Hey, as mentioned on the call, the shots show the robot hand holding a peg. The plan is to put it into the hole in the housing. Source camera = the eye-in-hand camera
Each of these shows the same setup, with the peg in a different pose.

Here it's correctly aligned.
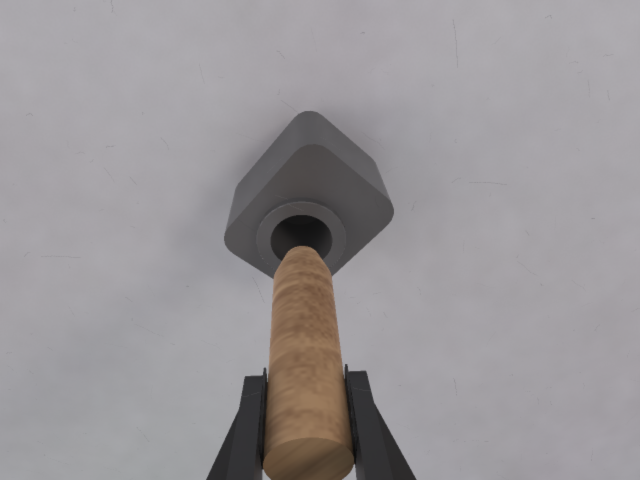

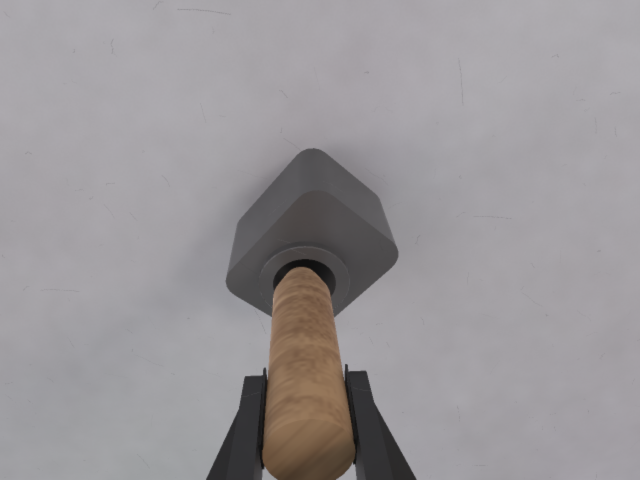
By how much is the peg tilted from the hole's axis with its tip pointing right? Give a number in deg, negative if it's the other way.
-1
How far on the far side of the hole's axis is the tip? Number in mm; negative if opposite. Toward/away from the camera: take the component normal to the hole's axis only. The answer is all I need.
-3.4
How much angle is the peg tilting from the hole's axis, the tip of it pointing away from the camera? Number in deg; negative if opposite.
+10

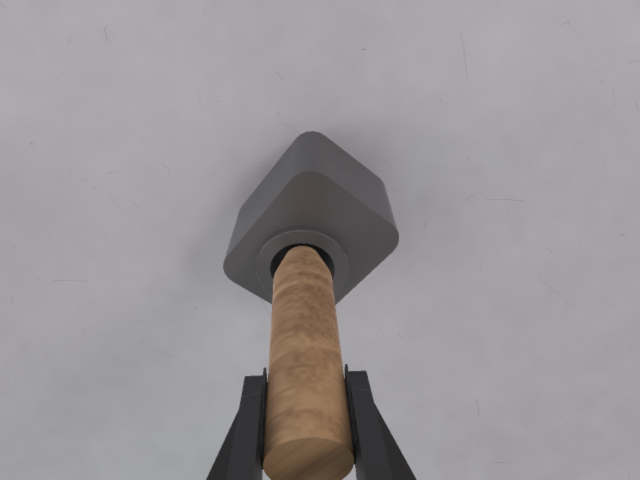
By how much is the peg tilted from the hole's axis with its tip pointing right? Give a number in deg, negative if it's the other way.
-3
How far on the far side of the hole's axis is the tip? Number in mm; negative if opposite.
-5.5
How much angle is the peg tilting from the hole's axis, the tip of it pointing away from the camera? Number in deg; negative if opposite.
0

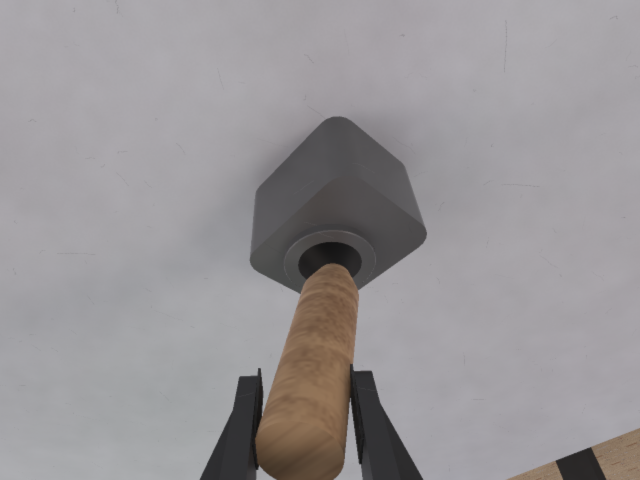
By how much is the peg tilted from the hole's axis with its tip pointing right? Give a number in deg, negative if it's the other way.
+9
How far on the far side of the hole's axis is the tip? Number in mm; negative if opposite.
+2.2
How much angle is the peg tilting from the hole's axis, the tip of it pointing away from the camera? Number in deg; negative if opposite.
+20

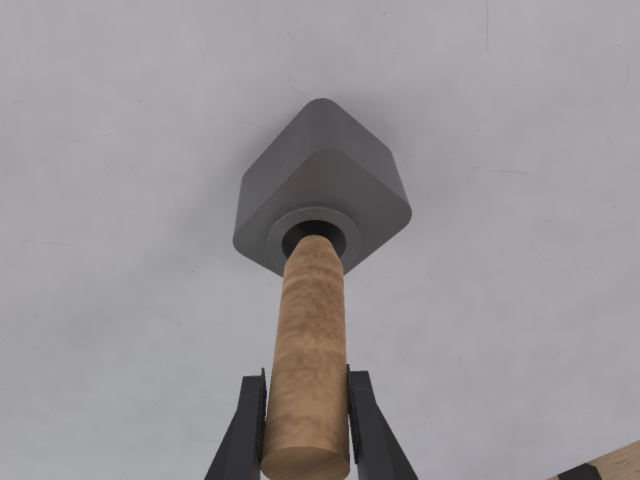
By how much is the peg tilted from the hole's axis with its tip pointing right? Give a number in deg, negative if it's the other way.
+4
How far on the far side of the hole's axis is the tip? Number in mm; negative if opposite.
-2.8
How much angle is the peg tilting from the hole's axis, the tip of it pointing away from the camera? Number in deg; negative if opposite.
+3

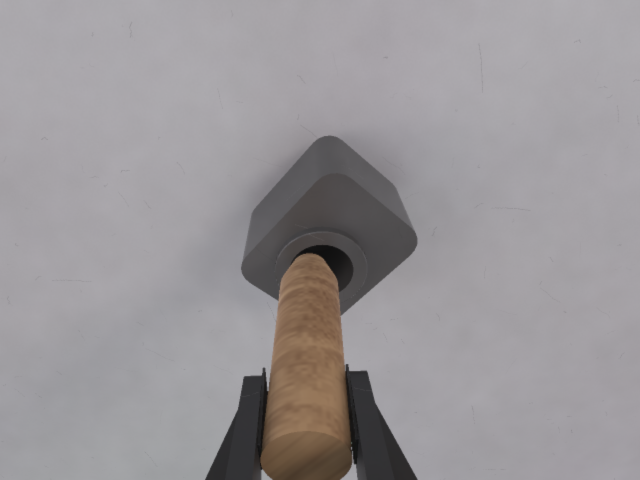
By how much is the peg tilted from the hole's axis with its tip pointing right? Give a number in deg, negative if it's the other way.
+1
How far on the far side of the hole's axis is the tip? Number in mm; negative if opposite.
-3.2
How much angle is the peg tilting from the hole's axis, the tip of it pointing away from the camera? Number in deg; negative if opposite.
+2

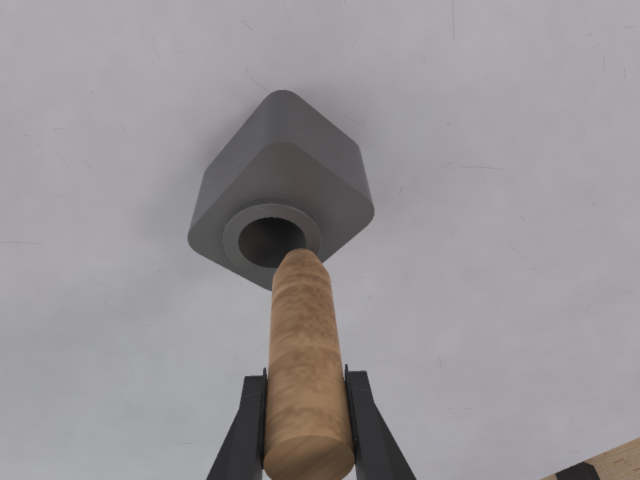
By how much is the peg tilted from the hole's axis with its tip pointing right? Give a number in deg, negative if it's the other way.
0
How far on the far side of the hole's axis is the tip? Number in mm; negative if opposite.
+9.1
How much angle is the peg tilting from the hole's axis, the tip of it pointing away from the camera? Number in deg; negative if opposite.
+10

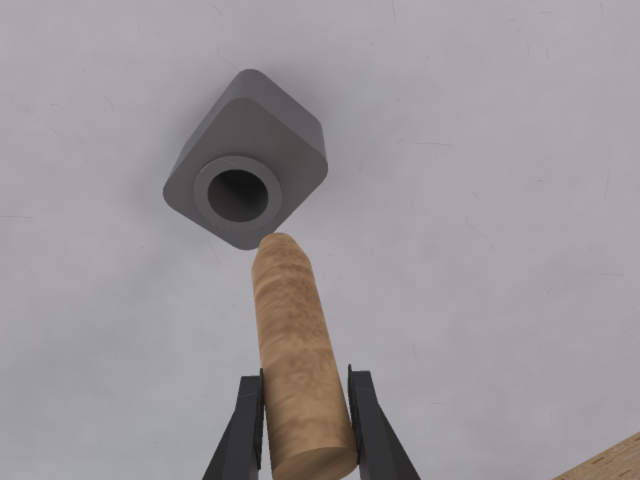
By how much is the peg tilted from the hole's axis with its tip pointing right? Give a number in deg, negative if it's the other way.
-8
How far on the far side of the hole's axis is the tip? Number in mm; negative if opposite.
+2.0
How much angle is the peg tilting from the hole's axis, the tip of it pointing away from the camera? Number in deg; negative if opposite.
-4
